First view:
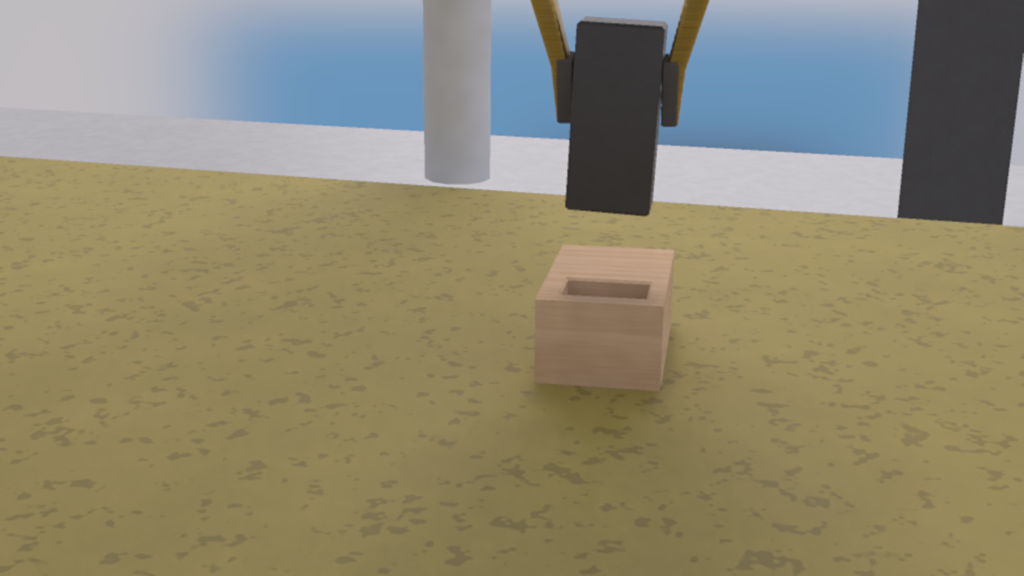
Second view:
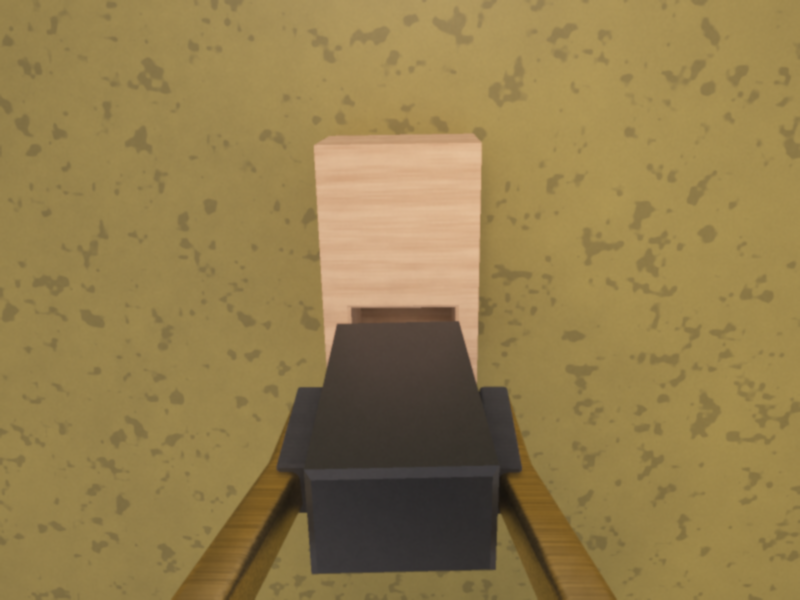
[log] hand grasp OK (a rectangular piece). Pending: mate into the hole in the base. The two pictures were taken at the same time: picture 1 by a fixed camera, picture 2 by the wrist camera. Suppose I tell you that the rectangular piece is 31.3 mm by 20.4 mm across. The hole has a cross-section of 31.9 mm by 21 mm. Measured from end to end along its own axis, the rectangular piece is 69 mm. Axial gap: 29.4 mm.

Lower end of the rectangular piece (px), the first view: (609, 207)
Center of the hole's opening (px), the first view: (606, 287)
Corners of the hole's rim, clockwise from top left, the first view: (567, 277), (650, 282), (646, 298), (560, 293)
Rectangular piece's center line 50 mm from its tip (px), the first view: (619, 74)
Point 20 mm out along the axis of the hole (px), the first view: (607, 236)
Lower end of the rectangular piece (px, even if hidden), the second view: (398, 357)
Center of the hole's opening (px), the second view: (403, 340)
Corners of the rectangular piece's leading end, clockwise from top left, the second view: (342, 326), (454, 324), (453, 387), (345, 389)
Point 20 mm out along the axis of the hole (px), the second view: (401, 367)
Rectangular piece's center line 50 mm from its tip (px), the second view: (401, 461)
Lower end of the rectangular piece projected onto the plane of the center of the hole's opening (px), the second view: (402, 318)
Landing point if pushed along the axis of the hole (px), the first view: (607, 282)
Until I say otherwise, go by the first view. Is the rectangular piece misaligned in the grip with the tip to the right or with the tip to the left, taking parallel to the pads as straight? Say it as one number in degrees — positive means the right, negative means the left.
-3
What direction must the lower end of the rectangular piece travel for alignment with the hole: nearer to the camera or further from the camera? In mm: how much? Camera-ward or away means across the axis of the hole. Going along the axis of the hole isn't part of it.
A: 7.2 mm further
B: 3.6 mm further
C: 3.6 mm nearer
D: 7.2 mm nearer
D
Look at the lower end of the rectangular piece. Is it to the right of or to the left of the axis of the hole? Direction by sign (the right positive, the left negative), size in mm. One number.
0.3
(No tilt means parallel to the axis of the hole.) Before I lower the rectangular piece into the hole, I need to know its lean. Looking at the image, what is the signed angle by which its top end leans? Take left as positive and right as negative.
-3°
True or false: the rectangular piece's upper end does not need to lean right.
true
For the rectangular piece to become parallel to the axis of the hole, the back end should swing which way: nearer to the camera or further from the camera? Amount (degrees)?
0°
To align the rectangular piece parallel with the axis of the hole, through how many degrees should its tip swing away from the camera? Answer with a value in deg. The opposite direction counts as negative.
0
